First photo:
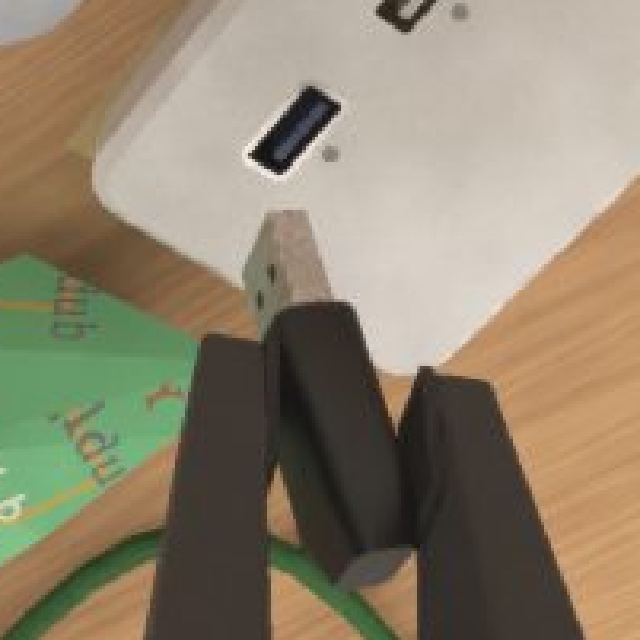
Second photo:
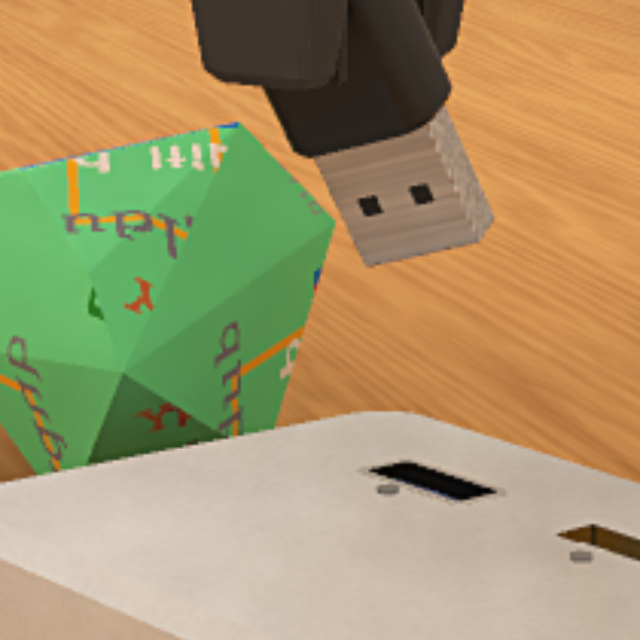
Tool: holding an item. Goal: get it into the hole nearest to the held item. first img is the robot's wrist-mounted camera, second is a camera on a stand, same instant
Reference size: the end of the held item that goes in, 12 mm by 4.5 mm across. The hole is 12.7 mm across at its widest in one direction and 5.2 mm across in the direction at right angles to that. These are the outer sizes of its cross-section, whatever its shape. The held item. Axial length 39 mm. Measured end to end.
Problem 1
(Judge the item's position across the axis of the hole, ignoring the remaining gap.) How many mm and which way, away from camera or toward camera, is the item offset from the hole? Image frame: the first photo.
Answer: 1.0 mm away from the camera.
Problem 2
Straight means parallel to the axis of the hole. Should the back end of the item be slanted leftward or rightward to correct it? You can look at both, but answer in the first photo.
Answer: It should be slanted leftward.
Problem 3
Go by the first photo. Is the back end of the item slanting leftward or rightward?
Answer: It slants rightward.
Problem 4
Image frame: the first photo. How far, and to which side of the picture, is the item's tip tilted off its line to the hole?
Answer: 15.8° to the left
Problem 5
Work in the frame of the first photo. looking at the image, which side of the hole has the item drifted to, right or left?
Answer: left
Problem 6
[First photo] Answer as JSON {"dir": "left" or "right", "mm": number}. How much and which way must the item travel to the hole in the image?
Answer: {"dir": "right", "mm": 2.2}
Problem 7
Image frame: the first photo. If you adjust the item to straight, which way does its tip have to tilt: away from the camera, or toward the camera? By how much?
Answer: Away from the camera, 22.3 degrees
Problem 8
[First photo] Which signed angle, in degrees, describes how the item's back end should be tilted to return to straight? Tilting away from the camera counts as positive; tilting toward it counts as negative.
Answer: -22.3°
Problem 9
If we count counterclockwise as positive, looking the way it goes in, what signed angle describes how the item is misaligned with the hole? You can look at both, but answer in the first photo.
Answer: 23.8°
